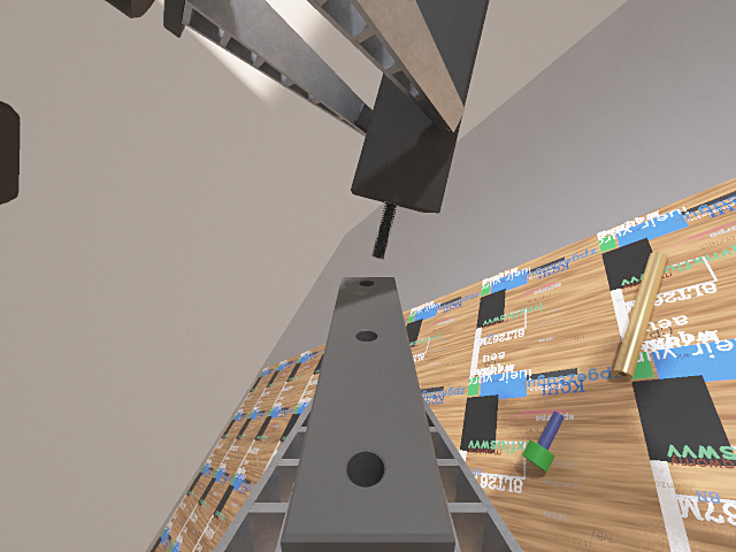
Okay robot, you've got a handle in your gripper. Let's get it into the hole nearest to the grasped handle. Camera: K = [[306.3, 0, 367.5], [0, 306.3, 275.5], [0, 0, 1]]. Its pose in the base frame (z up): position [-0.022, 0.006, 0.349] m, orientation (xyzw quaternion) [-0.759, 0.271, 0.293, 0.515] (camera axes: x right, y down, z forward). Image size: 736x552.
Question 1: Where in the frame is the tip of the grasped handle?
[377, 257]
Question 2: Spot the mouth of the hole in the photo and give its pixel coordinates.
[367, 283]
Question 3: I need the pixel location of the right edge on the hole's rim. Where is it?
[374, 283]
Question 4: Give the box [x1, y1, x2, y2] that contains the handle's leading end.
[371, 255, 384, 259]
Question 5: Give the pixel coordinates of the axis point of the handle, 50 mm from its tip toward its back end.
[409, 135]
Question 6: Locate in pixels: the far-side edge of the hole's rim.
[367, 280]
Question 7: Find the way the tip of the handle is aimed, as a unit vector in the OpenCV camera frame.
[-0.24, 0.95, 0.20]
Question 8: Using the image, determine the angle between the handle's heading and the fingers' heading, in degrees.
75°
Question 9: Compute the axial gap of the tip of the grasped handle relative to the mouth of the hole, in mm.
13.2 mm
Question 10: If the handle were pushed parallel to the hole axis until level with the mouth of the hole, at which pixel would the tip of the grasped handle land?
[377, 286]
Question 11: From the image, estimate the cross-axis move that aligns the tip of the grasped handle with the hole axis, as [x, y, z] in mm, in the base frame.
[-2.7, 4.1, 3.0]
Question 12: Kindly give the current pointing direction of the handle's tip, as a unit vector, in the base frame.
[-0.87, -0.10, -0.47]
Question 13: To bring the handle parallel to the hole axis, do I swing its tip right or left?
Right
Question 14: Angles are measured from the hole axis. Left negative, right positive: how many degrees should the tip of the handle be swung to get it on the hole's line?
14°
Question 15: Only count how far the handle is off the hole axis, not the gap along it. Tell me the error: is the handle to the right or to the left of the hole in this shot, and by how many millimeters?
To the right, 4.6 millimeters
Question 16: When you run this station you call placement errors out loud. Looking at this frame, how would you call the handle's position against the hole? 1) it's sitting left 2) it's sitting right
2
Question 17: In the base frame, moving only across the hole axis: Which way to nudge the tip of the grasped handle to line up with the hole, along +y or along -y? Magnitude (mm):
+y, 4.1 mm
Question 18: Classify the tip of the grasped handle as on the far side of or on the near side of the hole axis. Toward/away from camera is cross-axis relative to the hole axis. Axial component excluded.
Near side
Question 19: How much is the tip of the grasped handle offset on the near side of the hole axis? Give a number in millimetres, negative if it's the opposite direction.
+3.6
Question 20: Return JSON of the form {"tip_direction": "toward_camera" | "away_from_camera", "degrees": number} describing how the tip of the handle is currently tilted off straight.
{"tip_direction": "toward_camera", "degrees": 9}
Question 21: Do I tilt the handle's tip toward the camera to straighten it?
No.
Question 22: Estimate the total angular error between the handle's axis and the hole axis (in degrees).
16°
